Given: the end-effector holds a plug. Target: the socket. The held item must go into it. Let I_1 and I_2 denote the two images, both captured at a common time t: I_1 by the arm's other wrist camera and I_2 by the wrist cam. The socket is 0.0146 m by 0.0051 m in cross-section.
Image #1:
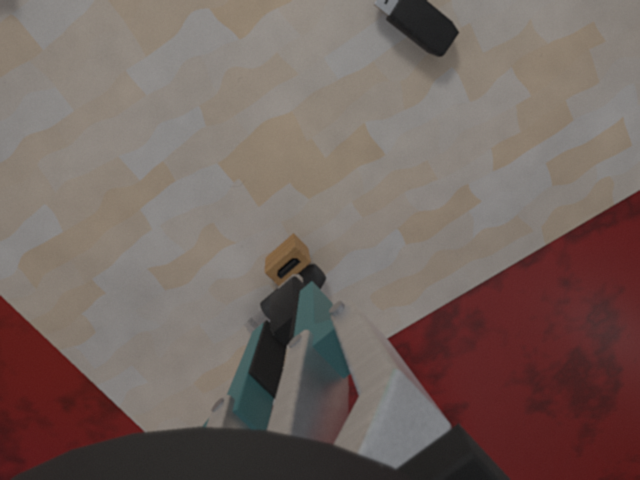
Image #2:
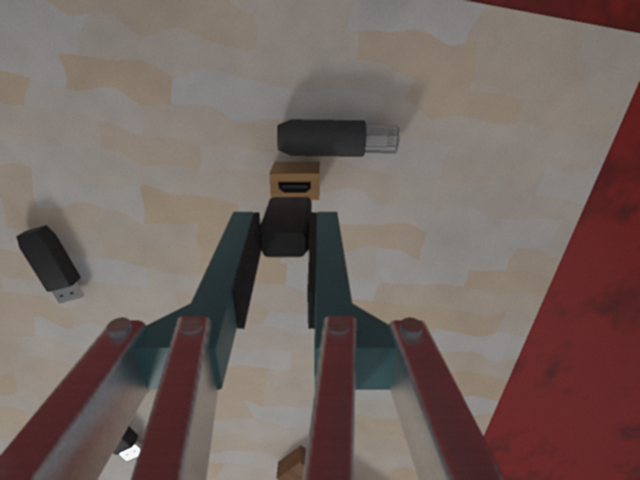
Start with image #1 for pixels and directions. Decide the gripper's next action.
It's lined up and straight, so push it straight in.
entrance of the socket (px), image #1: (287, 267)
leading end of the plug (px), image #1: (288, 283)
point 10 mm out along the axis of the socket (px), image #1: (288, 275)
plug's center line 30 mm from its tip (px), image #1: (290, 314)
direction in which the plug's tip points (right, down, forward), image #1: [-0.10, -0.33, 0.94]
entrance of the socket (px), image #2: (294, 187)
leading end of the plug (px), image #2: (292, 201)
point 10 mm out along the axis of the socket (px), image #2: (293, 194)
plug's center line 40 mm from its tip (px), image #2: (284, 242)
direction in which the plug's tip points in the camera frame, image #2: [0.00, -0.40, 0.92]
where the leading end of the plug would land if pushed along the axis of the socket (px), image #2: (294, 187)
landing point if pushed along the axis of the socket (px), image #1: (287, 267)
